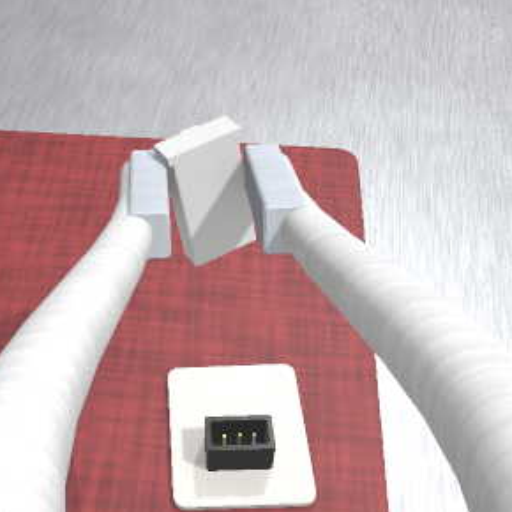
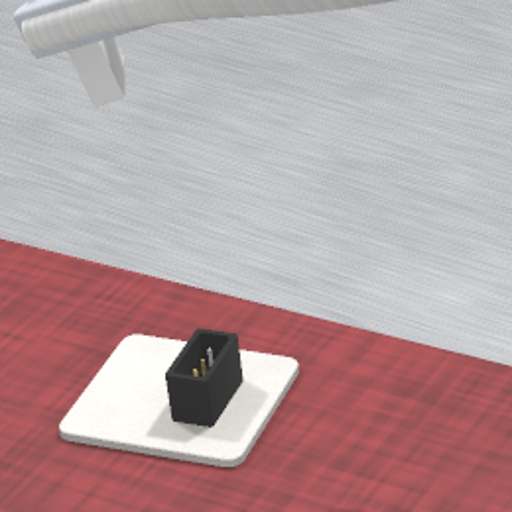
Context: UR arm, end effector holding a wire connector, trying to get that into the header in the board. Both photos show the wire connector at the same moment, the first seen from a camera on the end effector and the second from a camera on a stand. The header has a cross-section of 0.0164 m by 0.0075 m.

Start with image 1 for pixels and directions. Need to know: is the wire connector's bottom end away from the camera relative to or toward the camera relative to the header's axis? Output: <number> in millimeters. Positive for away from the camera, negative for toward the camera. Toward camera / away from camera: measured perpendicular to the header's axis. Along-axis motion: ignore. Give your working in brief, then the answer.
Image 1: tip at (220, 246), header at (239, 432)
Image 2: tip at (109, 82), header at (201, 354)
Let g be the gap along the axis, d the offset away from image 1's camera, and s the offset to the right in image 1
s ≈ -7.4 mm
In image 1 it looks 39.6 mm out along the axis: 0.46 g + 0.89 d + 0.03 s = 39.6
In image 2 it looks 57.3 mm out along the axis: 0.82 g + 0.33 d + 0.46 s = 57.3
Solving: g = 70.7 mm, d = 8.2 mm
=> 8.2
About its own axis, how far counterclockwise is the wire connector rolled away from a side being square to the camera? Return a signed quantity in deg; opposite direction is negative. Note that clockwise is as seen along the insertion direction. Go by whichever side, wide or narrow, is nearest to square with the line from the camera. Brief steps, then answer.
Across its tip, its midline runs from (190, 260) to (250, 232)
Square to the camera, that would run from (186, 253) to (254, 239)
So it's rolled about 21° counterclockwise
=> 21
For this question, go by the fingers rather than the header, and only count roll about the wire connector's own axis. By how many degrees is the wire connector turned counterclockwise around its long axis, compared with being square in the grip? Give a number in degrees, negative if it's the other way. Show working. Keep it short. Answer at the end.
Across its tip, its midline runs from (190, 260) to (250, 232)
Square in the fingers, that would run from (186, 252) to (254, 240)
So it's rolled about 23° counterclockwise
=> 23
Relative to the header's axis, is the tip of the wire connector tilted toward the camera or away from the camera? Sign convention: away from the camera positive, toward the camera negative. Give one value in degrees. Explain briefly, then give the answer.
If it were straight, the wire connector would be seen about 41° from end-on
It's seen about 52° from end-on
Its upper end leans 52 - 41 = 11° away from the camera, so its tip points toward the camera
=> -11
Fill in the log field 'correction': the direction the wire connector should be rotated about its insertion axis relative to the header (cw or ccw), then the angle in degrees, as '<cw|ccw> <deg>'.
cw 24
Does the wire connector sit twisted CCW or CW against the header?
It sits twisted 24° CCW.
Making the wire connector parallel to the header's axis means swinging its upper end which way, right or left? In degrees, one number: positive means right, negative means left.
11
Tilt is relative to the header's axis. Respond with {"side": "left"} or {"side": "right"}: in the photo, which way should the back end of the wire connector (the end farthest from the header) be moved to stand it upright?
{"side": "right"}
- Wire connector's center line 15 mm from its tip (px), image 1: (209, 193)
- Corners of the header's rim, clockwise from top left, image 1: (209, 421), (266, 419), (270, 443), (211, 445)
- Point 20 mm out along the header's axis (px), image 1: (242, 395)
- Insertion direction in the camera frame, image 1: [0.06, 0.71, 0.70]
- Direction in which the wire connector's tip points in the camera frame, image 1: [0.22, 0.82, 0.52]
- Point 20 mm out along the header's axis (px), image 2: (191, 279)
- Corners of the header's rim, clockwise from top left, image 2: (200, 332), (230, 336), (202, 377), (172, 372)
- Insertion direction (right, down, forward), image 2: [0.05, 0.78, 0.62]
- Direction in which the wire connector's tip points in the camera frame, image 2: [0.29, 0.68, 0.67]
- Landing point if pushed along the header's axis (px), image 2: (153, 363)
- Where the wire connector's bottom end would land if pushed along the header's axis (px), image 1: (215, 403)
